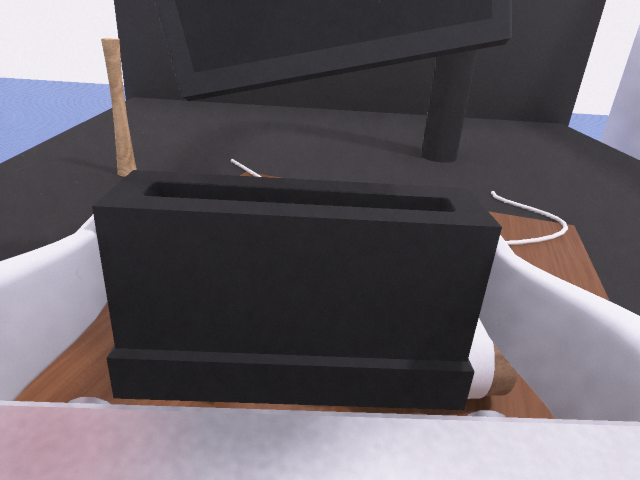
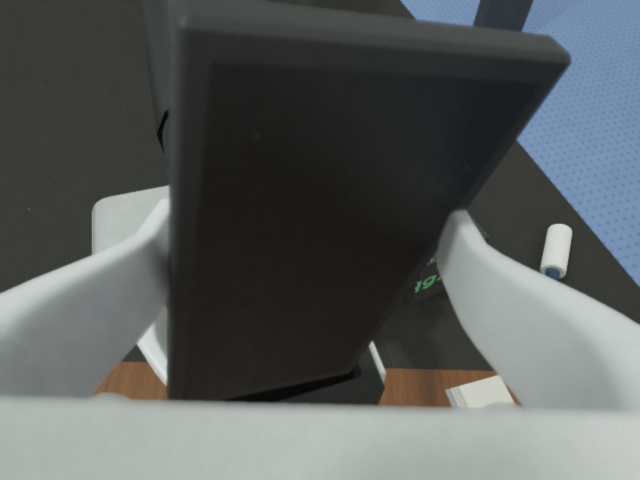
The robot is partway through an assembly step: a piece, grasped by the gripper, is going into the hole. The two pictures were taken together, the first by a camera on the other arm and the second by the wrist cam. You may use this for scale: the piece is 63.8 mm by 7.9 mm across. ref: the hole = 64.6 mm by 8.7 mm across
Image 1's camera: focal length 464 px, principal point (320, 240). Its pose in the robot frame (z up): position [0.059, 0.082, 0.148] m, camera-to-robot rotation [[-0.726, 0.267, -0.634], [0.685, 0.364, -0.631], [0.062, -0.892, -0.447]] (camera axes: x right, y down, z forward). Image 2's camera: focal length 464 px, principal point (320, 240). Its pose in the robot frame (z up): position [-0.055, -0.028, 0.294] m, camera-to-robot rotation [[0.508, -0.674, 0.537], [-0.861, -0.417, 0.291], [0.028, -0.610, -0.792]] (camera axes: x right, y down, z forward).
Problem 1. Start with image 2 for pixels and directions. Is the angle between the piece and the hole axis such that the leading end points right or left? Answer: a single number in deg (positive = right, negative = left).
-13
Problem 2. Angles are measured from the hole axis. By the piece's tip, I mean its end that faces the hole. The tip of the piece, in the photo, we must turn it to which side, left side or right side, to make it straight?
right
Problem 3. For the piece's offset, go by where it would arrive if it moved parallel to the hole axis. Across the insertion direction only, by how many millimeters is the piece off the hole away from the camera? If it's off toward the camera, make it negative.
-4.9 mm
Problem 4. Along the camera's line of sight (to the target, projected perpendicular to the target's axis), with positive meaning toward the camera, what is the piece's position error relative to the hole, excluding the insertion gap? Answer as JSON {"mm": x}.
{"mm": 4.9}
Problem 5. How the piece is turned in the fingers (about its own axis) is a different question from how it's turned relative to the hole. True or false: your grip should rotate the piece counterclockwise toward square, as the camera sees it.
False
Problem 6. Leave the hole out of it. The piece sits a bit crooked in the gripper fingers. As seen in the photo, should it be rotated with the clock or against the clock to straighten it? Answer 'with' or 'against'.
with
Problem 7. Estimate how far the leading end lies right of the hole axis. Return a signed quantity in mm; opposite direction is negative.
-6.4
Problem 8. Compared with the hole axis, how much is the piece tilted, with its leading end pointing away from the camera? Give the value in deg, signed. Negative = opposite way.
-1
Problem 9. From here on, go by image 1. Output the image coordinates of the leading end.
(343, 71)
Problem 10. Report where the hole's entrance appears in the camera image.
(302, 196)
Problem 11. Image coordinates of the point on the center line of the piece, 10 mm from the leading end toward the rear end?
(335, 16)
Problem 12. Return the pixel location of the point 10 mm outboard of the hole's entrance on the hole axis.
(304, 149)
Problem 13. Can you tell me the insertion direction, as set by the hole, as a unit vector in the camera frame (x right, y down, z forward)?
[-0.06, 0.90, 0.44]
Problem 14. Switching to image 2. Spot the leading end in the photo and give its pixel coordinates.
(264, 380)
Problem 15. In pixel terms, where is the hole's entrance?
(282, 388)
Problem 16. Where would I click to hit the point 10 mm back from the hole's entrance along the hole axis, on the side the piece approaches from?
(282, 379)
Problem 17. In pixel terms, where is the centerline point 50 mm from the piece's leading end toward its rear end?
(294, 304)
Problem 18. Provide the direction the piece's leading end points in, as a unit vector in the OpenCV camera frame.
[-0.25, 0.63, 0.74]
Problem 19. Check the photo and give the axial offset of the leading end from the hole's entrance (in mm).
25.0 mm
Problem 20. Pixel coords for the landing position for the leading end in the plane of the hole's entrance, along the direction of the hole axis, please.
(268, 403)
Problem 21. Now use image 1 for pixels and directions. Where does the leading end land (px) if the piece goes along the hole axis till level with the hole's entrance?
(333, 191)
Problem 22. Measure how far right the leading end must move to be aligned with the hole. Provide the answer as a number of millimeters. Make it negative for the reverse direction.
-6.8
